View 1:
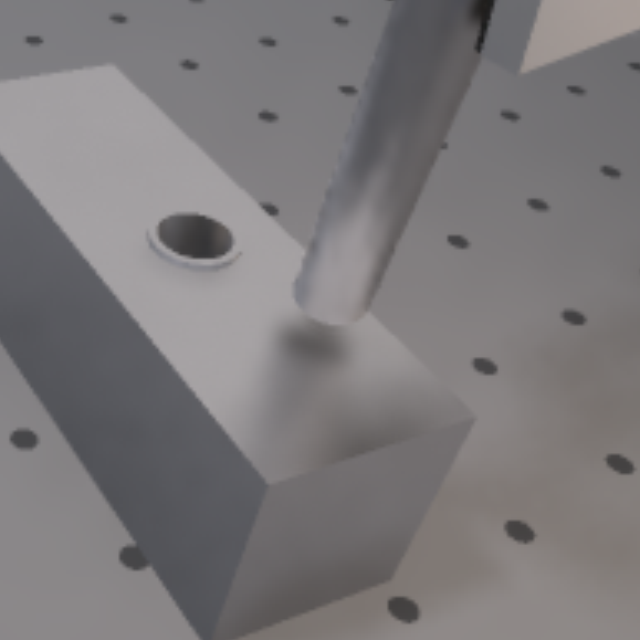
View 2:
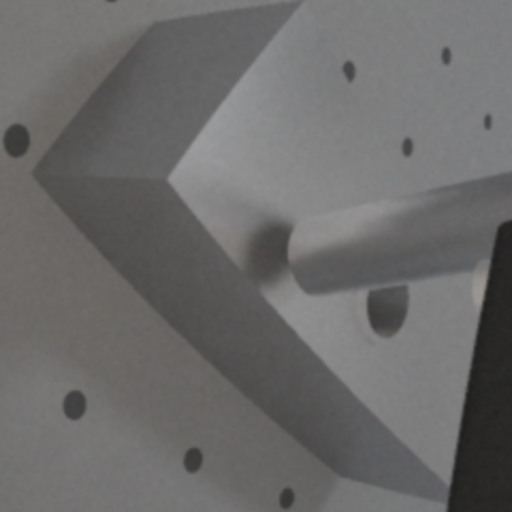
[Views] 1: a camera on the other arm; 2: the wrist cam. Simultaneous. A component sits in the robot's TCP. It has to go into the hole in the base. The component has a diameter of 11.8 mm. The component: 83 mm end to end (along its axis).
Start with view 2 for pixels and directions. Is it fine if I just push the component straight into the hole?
Not yet. Swing the component's rear end 12.5 deg toward the bottom of the picture and 3.2 deg away from the viewer, pivoting on its tip. Shift the component 0.55 cm toward the bottom of the picture and 2.52 cm away from the viewer. Then guide it straight in.
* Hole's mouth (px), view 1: (195, 235)
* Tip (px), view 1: (331, 294)
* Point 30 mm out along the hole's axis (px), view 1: (235, 72)
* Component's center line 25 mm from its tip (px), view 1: (378, 178)
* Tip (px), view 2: (315, 258)
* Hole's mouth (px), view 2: (388, 301)
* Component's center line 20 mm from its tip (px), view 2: (421, 237)
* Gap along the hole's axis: 0.37 cm
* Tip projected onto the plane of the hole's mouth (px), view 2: (298, 256)
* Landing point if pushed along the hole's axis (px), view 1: (325, 312)
